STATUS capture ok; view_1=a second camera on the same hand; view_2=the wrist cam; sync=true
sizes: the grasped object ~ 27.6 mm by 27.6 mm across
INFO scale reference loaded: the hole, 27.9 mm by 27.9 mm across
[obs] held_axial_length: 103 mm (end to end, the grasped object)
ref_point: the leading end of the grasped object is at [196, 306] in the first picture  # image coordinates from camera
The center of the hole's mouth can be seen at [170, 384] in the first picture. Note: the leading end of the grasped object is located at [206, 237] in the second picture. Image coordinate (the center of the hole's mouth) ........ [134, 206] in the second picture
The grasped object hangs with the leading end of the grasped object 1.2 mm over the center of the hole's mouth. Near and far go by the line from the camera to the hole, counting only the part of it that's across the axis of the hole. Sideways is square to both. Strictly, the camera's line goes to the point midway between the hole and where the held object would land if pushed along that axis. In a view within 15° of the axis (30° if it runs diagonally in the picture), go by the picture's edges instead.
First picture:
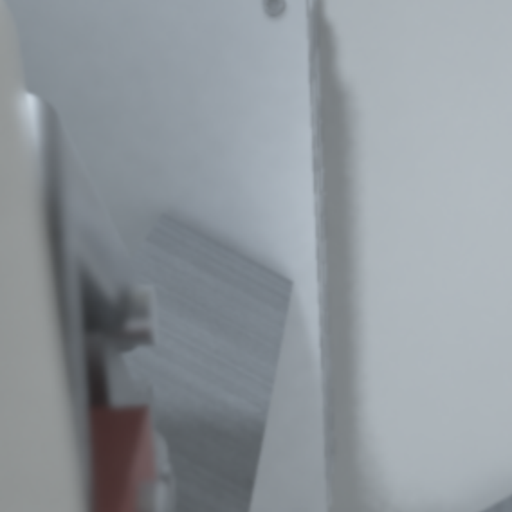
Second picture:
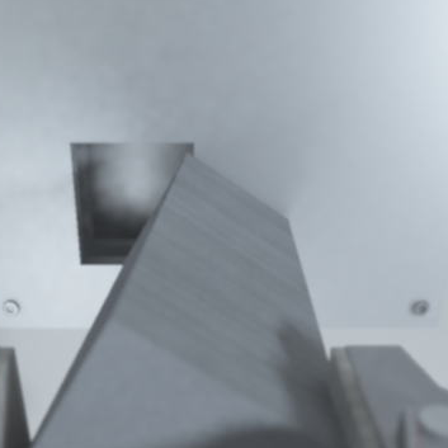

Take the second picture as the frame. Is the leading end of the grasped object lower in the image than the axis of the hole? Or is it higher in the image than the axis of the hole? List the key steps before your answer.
Leading end at [206, 237], hole at [134, 206]
Gap along the axis ≈ 1.2 mm
Pushed straight in, it lands at [206, 236]
Its miss has a component of 29.5 px toward the bottom of the picture
Scale that way ≈ 4.29 px/mm
Offset = 29.5 / 4.29 = 6.9 mm
Answer: lower

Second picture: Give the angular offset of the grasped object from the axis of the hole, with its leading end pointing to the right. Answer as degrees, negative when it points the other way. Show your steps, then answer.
Leading end at [206, 237]
50 mm back along its center line: [194, 311]
If it were straight, that would be at [211, 311]
The difference has a component of 16.3 px to the left
At about 5.83 px/mm, that's 16.3 / 5.83 = 2.8 mm
Its rear end leans asin(2.8 / 50) = 3° that way, so its leading end points to the right
Answer: 3

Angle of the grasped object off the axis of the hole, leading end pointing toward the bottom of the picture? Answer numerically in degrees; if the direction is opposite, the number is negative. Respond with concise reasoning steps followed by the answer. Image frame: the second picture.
Leading end at [206, 237]
50 mm back along its center line: [194, 311]
If it were straight, that would be at [211, 311]
The difference has a component of 0.8 px toward the bottom of the picture
At about 5.53 px/mm, that's 0.8 / 5.53 = 0.1 mm
Its rear end leans asin(0.1 / 50) = 0° that way
Answer: 0

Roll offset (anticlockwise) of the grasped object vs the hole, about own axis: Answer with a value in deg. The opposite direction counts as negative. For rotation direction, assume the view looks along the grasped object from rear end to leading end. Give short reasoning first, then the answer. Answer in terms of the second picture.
Across its leading end, its midline runs from [156, 205] to [254, 268]
Matched to the hole, that would run from [148, 236] to [265, 238]
So it's rolled about 32° clockwise
Answer: -32
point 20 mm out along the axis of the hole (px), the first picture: [149, 428]
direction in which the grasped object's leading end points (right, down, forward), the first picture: [0.16, -0.39, 0.91]
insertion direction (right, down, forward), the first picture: [0.16, -0.34, 0.92]
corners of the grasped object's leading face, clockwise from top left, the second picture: [187, 152], [288, 219], [224, 313], [128, 255]
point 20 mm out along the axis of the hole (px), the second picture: [127, 227]
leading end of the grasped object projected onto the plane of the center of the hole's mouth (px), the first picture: [197, 304]

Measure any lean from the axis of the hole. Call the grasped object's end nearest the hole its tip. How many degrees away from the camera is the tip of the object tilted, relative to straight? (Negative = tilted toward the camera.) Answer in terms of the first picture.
-3°

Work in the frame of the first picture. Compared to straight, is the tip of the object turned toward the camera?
Yes
